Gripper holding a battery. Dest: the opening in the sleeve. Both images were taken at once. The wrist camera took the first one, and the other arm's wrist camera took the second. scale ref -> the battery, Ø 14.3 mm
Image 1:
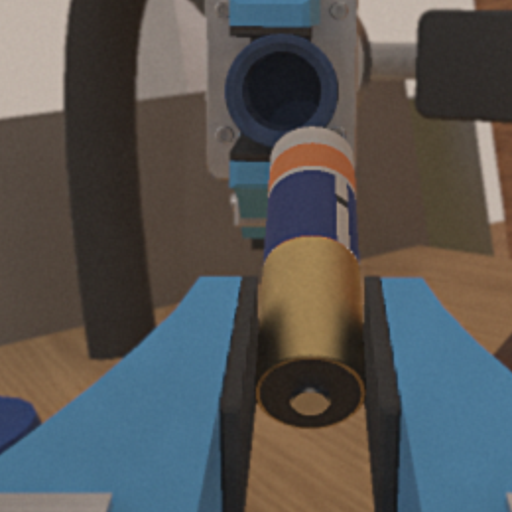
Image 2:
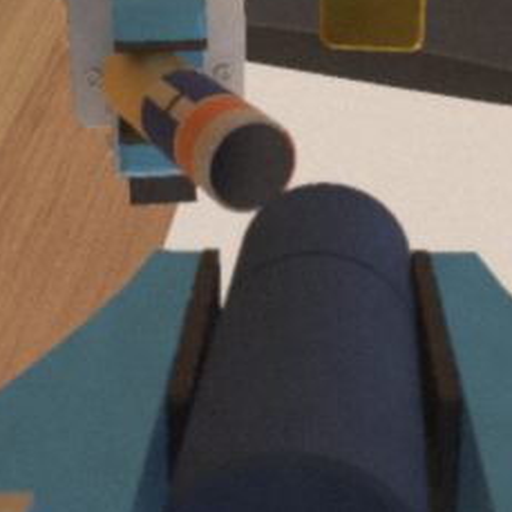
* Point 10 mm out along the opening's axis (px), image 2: [328, 228]
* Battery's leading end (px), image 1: [312, 159]
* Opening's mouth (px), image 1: [281, 91]
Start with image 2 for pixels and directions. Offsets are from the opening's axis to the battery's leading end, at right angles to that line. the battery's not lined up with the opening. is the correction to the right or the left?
to the right
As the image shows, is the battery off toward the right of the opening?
No
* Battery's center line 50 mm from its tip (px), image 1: [310, 395]
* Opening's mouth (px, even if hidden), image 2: [325, 261]
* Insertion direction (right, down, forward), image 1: [-0.02, -0.06, 1.00]
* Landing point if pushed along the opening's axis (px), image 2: [236, 215]
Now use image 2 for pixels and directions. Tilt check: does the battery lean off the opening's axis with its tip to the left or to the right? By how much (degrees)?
Right, 30°
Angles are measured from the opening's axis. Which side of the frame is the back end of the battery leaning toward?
Left
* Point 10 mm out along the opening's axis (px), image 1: [279, 93]
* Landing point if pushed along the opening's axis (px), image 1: [312, 150]
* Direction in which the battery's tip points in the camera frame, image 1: [-0.01, -0.56, 0.83]
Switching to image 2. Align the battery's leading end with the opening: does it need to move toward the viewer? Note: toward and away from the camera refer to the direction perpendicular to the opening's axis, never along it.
No
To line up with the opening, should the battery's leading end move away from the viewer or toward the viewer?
Away
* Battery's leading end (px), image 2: [252, 166]
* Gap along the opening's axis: 17.1 mm
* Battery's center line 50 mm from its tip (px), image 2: [139, 77]
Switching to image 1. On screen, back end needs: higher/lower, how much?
Higher, 31°
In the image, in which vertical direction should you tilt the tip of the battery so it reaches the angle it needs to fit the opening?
Down
